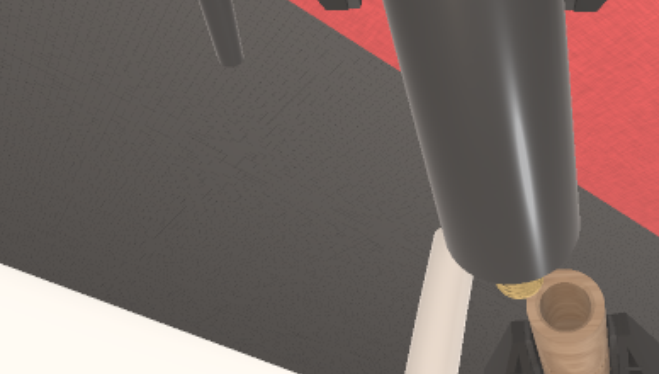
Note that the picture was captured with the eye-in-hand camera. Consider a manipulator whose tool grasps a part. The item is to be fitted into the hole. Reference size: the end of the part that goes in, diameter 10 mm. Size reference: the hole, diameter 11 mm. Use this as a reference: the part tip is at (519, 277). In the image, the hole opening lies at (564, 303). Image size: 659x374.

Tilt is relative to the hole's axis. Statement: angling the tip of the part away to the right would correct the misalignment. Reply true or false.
true

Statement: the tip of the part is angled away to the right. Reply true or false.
false

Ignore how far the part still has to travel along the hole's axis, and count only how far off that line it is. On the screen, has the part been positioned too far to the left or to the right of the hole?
It has been positioned too far to the left.
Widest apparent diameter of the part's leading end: 48 px
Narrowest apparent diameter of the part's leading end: 43 px
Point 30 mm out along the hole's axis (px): (550, 225)
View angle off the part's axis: 29.9°
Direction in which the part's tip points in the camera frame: [0.17, 0.71, 0.69]
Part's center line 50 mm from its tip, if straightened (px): (470, 100)
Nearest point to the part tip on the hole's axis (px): (558, 270)
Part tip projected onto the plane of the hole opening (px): (528, 310)
